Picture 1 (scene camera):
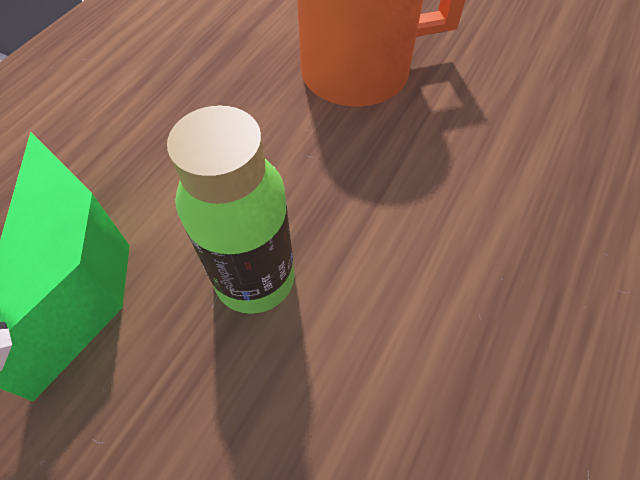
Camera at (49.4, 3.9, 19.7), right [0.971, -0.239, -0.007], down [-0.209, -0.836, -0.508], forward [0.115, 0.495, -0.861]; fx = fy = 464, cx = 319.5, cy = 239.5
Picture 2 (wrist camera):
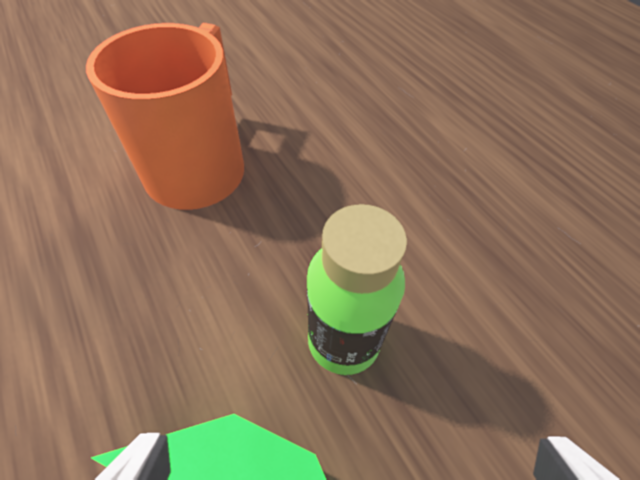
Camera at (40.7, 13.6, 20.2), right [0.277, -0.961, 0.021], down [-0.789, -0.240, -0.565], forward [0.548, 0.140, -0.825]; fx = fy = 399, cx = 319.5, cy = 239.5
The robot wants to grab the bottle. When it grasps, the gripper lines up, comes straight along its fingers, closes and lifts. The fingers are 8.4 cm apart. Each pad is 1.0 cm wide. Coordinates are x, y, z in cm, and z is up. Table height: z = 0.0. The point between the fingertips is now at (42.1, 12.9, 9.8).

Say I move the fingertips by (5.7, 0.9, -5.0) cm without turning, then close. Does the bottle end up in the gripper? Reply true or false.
true
